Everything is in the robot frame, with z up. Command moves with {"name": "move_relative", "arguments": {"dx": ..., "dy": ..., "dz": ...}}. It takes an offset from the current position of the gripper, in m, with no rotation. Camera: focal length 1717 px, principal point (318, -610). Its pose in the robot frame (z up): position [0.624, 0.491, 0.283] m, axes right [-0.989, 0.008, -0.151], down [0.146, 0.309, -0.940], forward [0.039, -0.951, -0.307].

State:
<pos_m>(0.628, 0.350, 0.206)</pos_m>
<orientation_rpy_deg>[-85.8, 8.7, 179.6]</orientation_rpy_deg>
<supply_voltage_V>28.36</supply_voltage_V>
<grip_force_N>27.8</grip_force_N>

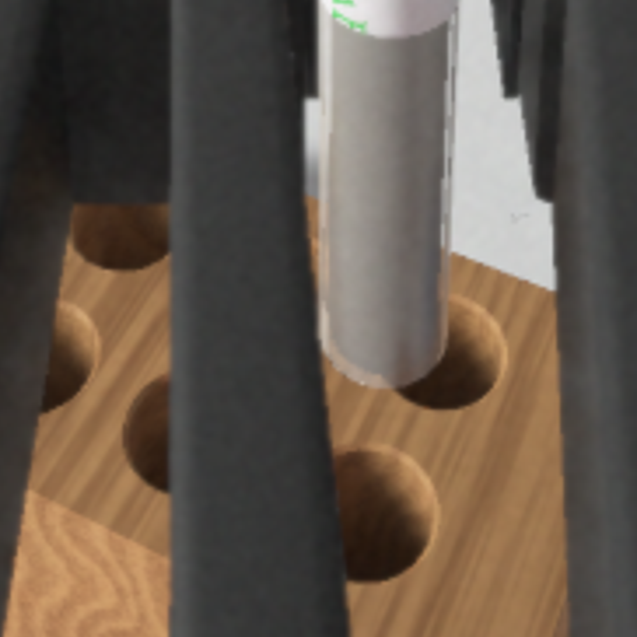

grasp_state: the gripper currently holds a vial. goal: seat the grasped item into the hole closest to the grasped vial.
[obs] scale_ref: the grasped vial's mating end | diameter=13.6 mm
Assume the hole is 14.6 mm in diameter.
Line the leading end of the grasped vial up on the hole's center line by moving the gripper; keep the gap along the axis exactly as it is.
{"name": "move_relative", "arguments": {"dx": 0.002, "dy": 0.006, "dz": 0.000}}

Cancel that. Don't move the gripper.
{"name": "move_relative", "arguments": {"dx": 0.000, "dy": 0.000, "dz": 0.000}}
